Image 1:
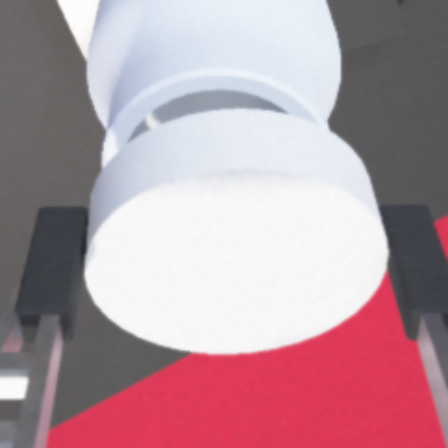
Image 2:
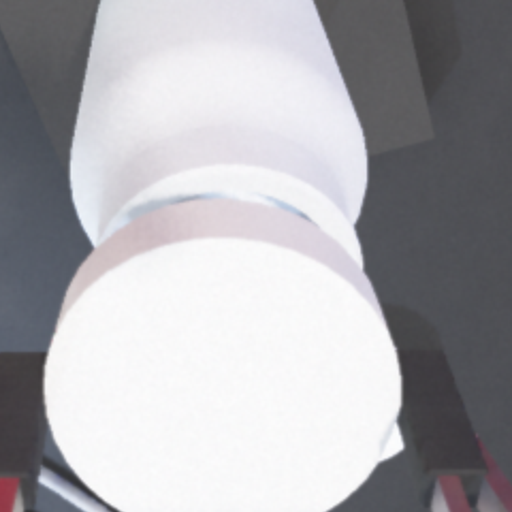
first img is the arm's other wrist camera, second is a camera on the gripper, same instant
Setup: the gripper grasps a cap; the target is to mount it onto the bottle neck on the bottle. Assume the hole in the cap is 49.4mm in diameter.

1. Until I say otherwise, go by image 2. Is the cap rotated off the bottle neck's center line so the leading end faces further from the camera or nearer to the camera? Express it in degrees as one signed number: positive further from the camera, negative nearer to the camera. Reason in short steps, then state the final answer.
If it were straight, the cap would be seen about 42° from end-on
It's seen about 34° from end-on
Its tail end leans 42 - 34 = 8° nearer to the camera, so its leading end points further from the camera
=> 8
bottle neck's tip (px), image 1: (217, 168)
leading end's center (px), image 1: (230, 208)
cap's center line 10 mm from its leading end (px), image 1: (234, 253)
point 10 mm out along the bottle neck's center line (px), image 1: (219, 201)
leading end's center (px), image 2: (219, 345)
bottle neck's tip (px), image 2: (227, 284)
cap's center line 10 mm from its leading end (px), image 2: (220, 383)
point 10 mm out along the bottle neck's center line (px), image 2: (230, 322)
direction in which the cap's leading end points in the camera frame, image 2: [0.04, -0.33, 0.94]
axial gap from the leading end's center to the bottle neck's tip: 13.7 mm
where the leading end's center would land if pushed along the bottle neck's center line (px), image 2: (216, 291)
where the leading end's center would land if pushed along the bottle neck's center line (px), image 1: (227, 161)
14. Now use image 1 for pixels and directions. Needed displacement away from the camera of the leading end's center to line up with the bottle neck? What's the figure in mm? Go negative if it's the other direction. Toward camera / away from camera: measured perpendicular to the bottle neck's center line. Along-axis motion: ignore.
1.5
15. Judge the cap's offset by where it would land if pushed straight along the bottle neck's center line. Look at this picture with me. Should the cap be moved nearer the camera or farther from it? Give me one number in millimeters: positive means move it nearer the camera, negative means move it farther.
-1.5 mm
